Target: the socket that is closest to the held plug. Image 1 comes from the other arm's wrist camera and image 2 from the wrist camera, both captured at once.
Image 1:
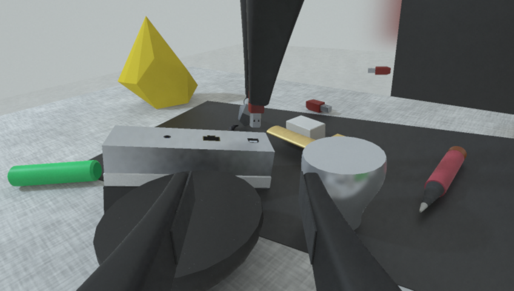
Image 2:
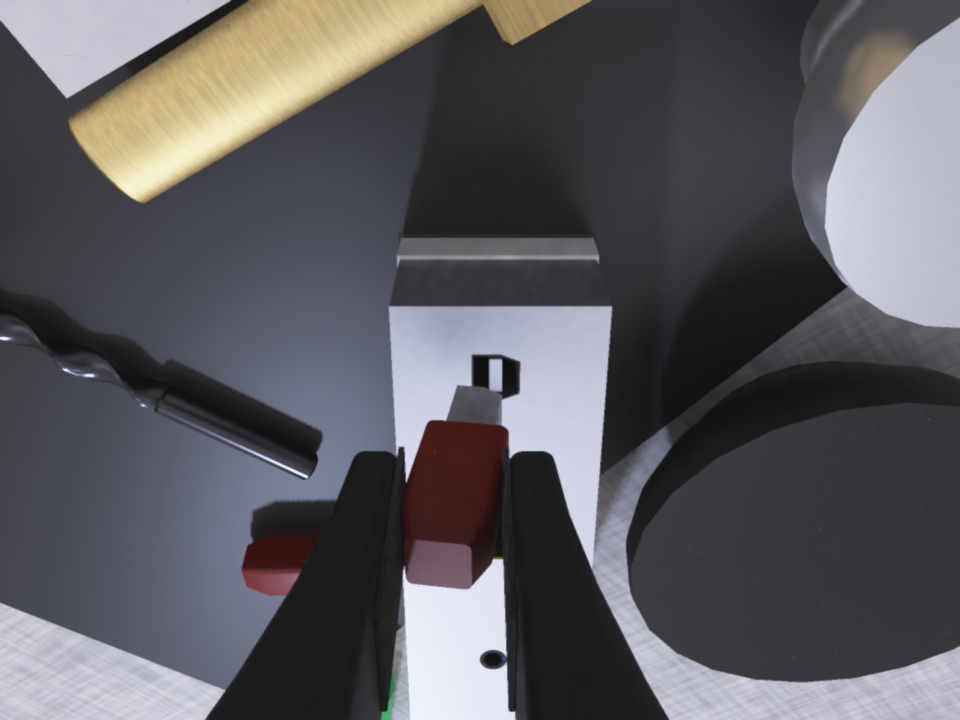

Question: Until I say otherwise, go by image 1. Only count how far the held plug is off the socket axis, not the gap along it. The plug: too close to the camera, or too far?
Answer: Too far

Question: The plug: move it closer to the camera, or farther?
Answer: Closer

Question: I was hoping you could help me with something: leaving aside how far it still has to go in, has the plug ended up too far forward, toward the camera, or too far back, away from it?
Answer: back

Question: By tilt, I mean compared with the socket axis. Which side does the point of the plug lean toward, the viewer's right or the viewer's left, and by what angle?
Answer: The viewer's right, 5°

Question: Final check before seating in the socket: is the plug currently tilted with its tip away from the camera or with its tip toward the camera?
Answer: It is tilted with its tip 8° toward the camera.

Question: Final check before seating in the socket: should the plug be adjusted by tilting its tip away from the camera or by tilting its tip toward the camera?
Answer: It should be adjusted by tilting its tip 8° away from the camera.
